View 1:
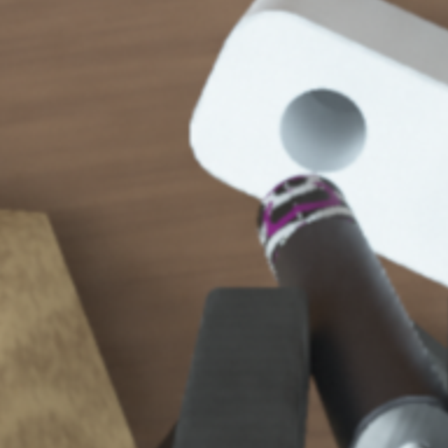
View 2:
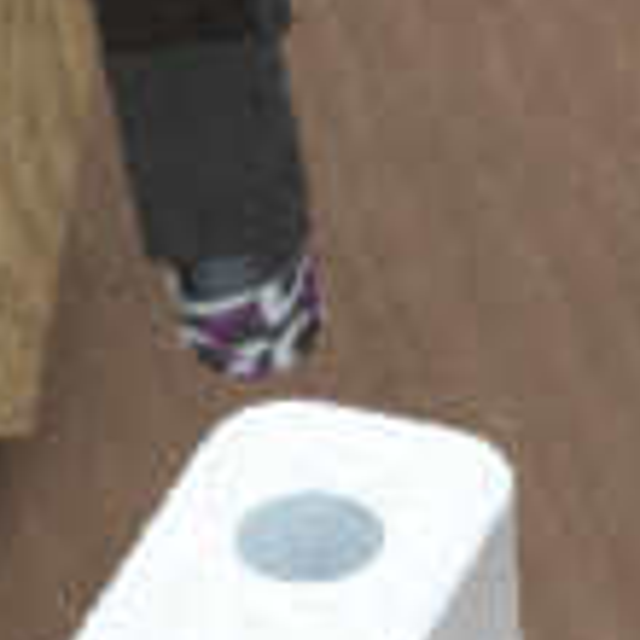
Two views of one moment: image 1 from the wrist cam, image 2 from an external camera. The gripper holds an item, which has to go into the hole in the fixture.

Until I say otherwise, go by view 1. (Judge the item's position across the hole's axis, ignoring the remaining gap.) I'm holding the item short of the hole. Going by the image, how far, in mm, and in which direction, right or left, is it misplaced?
1.1 mm, right
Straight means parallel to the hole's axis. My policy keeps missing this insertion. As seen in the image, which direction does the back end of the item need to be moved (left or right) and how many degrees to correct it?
Left, 19.7 degrees
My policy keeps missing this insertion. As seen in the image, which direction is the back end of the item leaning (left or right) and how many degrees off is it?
Right, 19.7 degrees
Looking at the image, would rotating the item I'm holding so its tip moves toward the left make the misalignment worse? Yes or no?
Yes
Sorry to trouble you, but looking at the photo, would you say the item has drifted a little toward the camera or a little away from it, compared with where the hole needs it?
away
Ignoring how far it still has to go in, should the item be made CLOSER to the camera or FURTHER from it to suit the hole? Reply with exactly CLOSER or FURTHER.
CLOSER
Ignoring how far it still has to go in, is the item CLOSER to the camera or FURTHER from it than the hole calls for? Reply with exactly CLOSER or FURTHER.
FURTHER
